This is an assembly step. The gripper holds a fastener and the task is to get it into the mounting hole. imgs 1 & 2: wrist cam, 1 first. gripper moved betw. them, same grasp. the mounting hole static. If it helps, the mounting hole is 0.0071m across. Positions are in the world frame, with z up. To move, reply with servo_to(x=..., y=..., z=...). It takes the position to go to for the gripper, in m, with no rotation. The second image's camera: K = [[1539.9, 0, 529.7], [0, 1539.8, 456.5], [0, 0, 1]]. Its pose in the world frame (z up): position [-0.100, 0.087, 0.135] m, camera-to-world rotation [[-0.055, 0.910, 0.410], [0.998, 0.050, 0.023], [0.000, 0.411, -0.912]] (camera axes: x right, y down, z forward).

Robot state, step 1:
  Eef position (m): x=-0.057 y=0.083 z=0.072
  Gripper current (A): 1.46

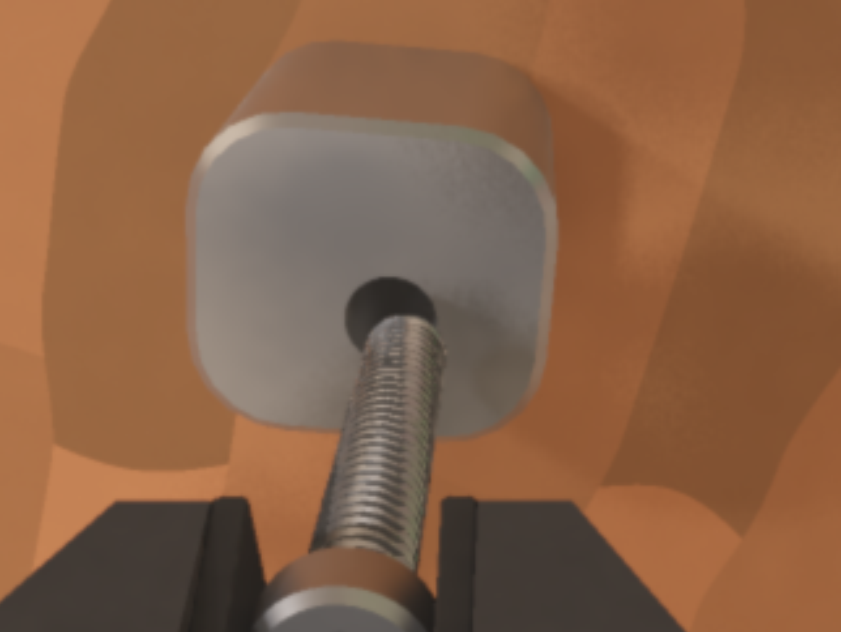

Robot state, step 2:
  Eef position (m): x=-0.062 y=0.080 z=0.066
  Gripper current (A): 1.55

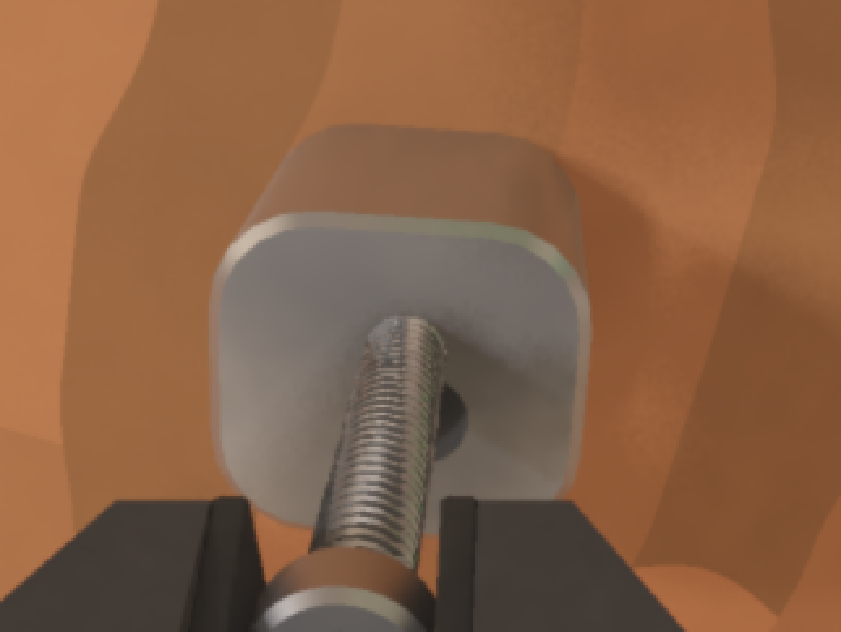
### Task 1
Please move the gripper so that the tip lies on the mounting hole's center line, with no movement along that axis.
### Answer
servo_to(x=-0.057, y=0.081, z=0.066)
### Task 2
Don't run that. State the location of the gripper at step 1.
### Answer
x=-0.057 y=0.083 z=0.072
